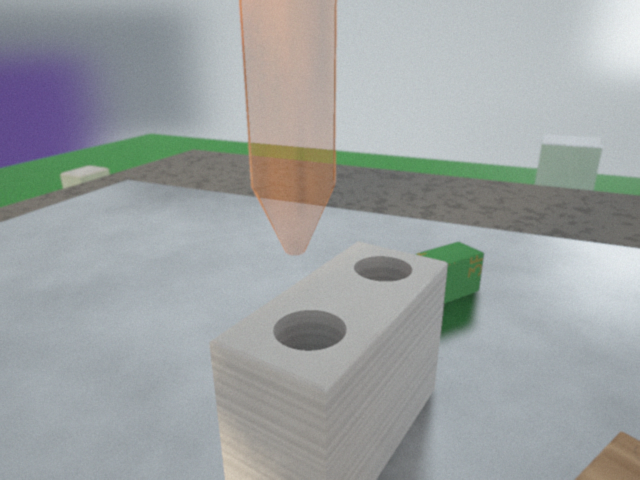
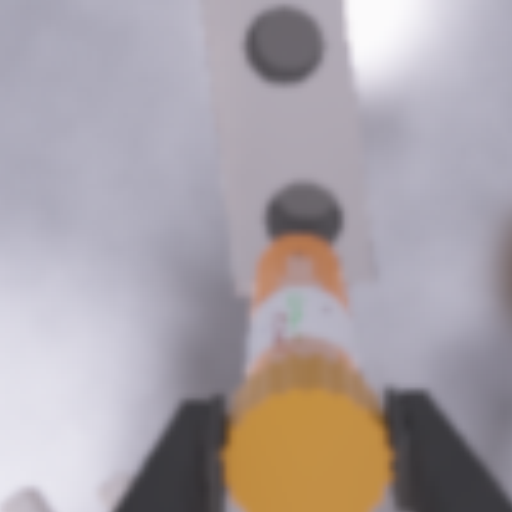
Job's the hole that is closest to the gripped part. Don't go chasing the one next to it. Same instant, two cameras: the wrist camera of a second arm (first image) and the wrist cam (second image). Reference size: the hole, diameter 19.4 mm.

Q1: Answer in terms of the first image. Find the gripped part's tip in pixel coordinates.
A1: [295, 251]

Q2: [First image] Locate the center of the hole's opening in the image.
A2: [309, 328]

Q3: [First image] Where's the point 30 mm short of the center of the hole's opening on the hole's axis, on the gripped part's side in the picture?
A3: [307, 222]

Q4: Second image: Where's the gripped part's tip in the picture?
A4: [298, 256]

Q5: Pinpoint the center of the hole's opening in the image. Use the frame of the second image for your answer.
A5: [303, 220]

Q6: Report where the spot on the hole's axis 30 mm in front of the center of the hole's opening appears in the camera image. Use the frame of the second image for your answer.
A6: [301, 246]

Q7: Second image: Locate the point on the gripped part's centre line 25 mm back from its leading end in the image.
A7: [299, 287]

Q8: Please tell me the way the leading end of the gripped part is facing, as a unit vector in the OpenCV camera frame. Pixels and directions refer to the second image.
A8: [-0.06, -0.21, 0.98]

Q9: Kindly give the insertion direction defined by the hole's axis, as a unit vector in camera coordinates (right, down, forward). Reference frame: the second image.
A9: [-0.03, -0.18, 0.98]

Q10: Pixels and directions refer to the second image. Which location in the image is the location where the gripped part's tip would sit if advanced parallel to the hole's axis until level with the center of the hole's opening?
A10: [300, 235]

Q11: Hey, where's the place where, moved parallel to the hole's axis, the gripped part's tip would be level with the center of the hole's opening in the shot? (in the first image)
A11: [297, 334]

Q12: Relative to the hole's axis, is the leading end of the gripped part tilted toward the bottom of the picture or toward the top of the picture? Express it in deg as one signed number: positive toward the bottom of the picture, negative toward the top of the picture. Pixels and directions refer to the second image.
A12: -2

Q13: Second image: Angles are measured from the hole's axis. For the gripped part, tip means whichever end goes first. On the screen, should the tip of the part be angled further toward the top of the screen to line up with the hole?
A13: No

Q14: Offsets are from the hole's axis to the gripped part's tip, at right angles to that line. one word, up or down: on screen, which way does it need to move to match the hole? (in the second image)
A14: up

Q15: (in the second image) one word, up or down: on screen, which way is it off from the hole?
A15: down

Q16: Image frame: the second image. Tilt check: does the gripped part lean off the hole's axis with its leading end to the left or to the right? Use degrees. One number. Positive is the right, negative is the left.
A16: -2

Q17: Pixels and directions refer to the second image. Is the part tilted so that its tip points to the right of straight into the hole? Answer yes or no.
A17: no
